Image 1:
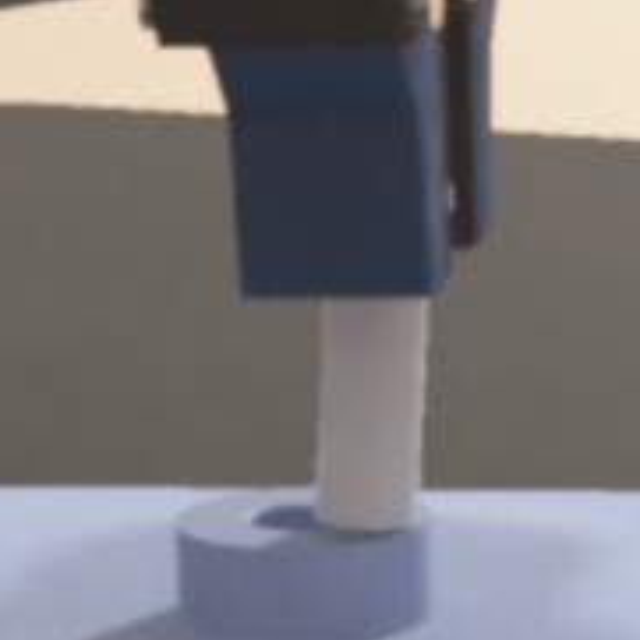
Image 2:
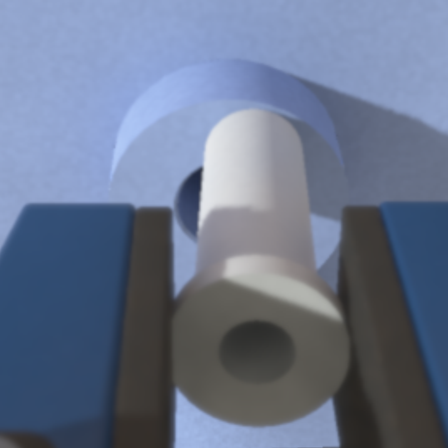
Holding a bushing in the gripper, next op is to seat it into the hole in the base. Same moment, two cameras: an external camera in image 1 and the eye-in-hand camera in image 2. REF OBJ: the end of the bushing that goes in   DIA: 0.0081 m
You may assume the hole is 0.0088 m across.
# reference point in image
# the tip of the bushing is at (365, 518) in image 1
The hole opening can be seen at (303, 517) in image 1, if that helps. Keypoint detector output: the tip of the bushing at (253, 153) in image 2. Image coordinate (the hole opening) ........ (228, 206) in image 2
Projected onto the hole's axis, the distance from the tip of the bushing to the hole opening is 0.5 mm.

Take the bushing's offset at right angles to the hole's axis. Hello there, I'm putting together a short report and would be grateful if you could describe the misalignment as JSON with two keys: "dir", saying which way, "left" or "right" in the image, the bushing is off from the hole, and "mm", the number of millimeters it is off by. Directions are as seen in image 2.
{"dir": "right", "mm": 2}
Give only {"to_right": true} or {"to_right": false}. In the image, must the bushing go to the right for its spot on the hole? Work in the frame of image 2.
{"to_right": false}
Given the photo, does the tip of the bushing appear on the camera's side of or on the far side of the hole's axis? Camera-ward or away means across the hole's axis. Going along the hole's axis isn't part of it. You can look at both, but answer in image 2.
camera's side
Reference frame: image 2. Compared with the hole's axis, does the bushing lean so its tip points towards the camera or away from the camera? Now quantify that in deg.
away, 4°
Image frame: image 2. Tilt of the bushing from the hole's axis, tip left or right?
right
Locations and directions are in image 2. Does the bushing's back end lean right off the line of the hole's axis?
no
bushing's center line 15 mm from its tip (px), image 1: (374, 335)
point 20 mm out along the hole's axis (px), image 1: (293, 275)
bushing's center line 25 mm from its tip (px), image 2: (256, 328)
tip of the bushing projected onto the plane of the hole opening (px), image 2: (253, 150)
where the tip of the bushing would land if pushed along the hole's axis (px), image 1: (365, 524)
